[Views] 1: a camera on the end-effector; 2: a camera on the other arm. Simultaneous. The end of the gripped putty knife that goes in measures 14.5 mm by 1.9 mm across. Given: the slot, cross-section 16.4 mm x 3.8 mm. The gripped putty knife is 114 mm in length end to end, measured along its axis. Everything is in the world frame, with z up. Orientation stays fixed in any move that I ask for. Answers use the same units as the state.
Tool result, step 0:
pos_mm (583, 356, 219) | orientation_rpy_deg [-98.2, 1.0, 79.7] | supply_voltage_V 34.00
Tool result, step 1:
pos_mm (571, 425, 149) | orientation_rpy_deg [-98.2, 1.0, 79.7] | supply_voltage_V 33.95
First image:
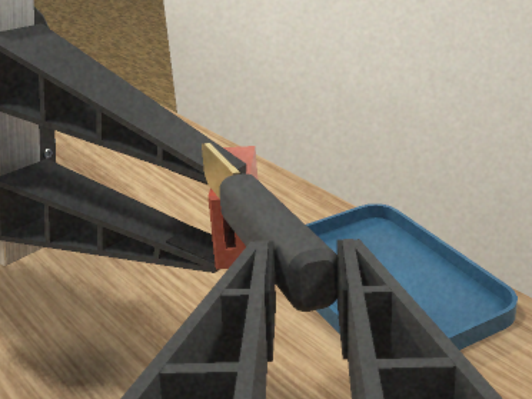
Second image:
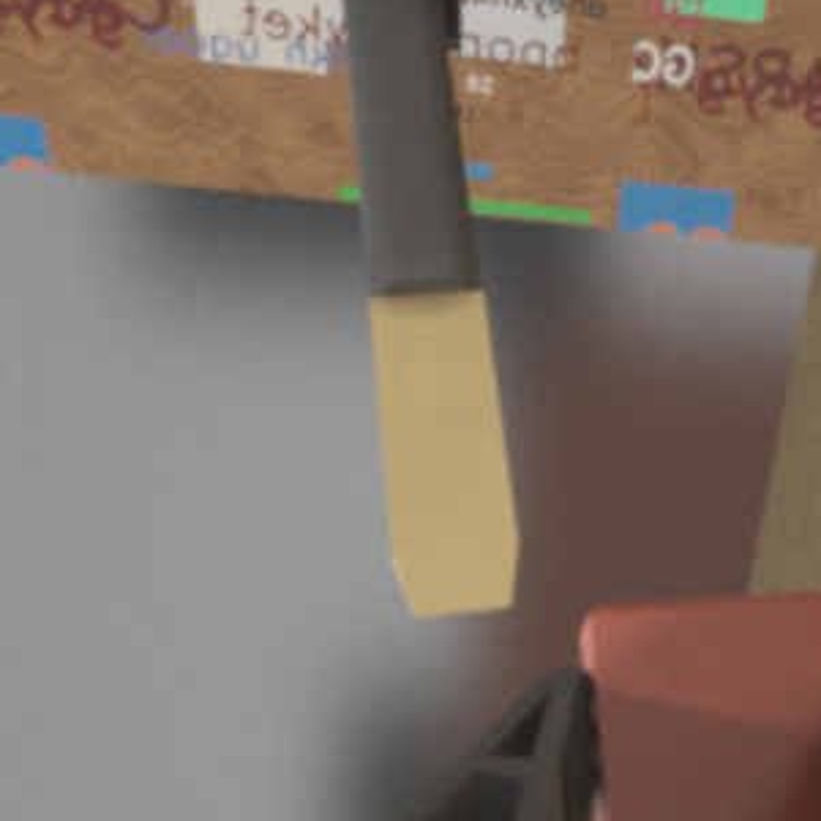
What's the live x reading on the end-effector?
571
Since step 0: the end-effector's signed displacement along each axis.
(-12, 69, -70)
